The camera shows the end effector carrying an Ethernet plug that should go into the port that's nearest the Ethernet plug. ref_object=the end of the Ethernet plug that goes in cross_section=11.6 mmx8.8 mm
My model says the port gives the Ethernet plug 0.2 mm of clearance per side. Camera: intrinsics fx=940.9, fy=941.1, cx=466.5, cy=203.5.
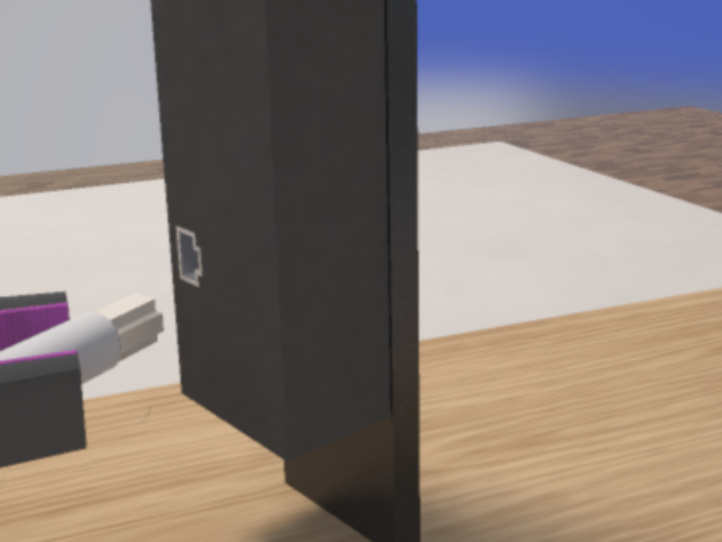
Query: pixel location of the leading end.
(147,317)

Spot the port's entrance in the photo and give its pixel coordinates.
(187,256)

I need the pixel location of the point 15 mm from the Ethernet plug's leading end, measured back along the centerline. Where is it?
(101,339)

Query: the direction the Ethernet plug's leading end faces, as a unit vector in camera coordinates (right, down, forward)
[0.43, -0.25, 0.87]

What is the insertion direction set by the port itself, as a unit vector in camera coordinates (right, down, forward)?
[0.71, -0.18, 0.69]

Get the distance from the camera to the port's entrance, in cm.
25.1 cm

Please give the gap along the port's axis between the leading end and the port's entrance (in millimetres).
12.2

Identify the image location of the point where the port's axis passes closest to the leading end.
(142,267)

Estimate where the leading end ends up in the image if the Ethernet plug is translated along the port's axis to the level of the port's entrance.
(191,304)

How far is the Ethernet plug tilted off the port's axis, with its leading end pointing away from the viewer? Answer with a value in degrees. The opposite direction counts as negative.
18

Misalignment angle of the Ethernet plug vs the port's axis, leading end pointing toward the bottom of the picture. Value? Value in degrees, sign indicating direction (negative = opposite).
-8

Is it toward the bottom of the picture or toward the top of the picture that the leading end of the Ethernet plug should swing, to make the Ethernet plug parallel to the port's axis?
Down

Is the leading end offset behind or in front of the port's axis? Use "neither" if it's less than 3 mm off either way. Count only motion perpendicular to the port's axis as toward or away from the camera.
Behind

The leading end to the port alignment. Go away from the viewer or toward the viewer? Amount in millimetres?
4.6 mm toward

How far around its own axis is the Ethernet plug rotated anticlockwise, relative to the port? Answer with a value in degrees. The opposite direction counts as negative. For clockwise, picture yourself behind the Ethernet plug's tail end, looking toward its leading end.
-2

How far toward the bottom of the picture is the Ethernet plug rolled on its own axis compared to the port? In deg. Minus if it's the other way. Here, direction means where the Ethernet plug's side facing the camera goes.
2
